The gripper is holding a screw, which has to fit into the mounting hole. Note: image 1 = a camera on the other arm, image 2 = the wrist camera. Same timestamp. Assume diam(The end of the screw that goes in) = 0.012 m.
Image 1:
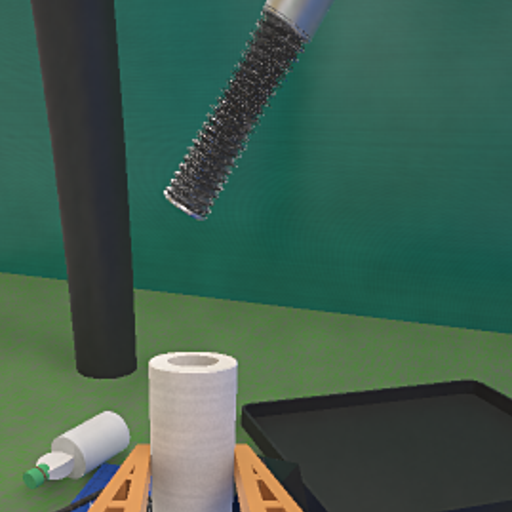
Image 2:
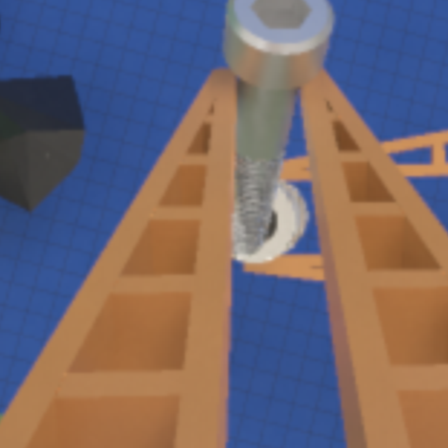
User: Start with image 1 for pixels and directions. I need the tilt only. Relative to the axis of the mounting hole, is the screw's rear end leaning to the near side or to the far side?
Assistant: near side

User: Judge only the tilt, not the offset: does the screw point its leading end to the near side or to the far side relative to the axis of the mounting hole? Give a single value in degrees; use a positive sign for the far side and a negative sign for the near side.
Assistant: +12

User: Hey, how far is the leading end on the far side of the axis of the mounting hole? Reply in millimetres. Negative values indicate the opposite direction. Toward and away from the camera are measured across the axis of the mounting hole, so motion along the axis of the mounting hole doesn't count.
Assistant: 0

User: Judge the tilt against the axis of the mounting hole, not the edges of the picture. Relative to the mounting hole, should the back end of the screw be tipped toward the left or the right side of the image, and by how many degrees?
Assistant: Toward the left side, 31 degrees

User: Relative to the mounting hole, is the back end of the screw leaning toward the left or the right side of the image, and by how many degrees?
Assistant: Toward the right side, 31 degrees
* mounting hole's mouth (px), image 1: (193, 360)
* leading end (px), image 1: (184, 207)
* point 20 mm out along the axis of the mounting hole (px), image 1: (193, 281)
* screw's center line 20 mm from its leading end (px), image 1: (230, 124)
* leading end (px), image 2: (241, 235)
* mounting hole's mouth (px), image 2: (254, 221)
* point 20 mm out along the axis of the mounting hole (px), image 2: (247, 223)
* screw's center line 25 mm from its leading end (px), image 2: (251, 179)
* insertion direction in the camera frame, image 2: [0.08, 0.11, 0.99]
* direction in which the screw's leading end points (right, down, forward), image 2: [-0.10, 0.61, 0.78]
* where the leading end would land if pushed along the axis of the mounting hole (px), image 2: (254, 229)
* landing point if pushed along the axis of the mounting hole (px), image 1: (184, 360)
